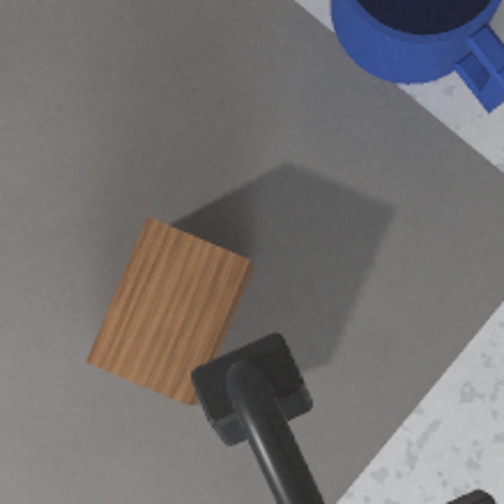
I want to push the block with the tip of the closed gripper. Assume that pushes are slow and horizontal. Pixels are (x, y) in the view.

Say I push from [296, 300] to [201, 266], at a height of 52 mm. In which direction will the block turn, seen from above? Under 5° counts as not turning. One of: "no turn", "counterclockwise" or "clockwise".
counterclockwise
